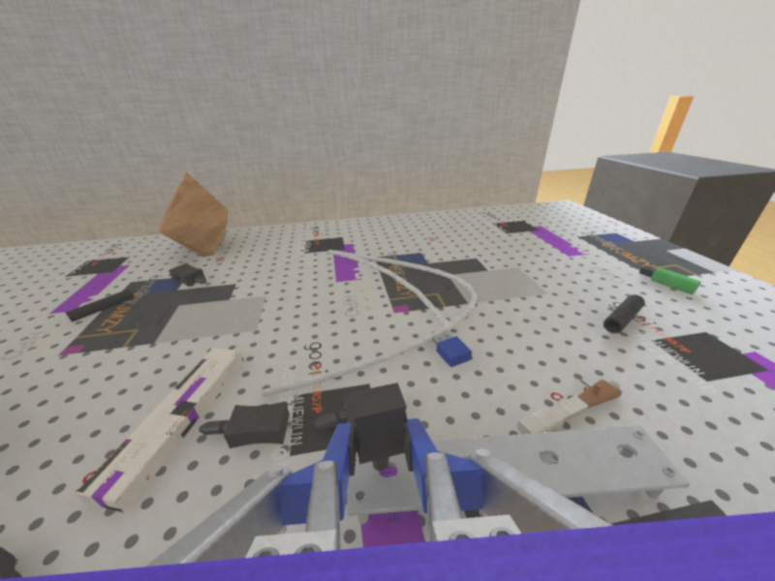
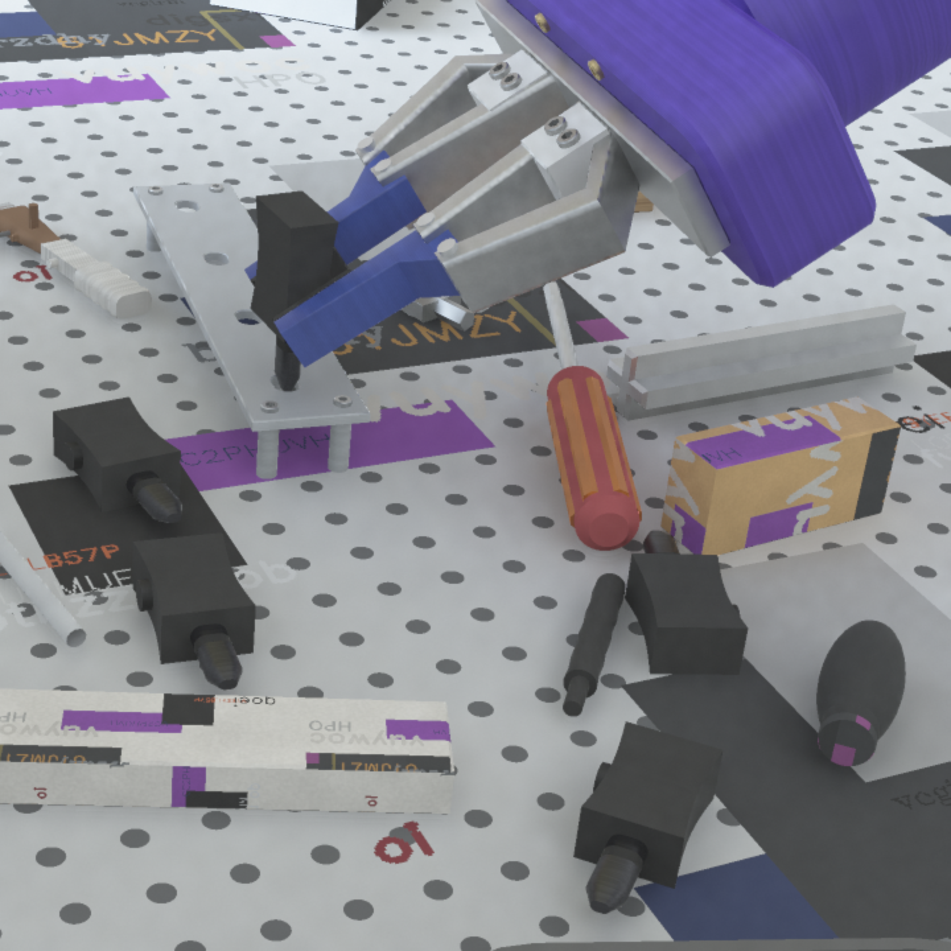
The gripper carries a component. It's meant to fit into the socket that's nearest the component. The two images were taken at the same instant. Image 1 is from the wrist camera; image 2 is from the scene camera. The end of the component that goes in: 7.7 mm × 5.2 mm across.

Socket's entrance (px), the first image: [388, 469]
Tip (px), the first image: [381, 468]
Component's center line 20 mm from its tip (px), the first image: [379, 442]
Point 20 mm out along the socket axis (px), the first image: [387, 443]
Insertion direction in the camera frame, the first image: [0.03, 0.85, 0.53]
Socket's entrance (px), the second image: [285, 382]
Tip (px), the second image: [286, 388]
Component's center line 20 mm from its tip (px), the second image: [290, 314]
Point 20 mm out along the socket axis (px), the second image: [289, 309]
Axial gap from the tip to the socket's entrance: 0.2 mm
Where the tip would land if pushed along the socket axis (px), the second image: [286, 388]
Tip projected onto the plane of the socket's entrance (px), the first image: [381, 468]
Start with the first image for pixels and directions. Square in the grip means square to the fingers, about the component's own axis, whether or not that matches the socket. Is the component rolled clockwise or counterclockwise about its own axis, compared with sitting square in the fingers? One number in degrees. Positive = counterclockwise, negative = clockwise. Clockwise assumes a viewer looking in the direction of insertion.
10
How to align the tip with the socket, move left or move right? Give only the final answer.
Right
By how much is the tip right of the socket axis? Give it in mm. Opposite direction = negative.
-3.2
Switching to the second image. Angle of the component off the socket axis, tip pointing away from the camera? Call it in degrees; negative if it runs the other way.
0
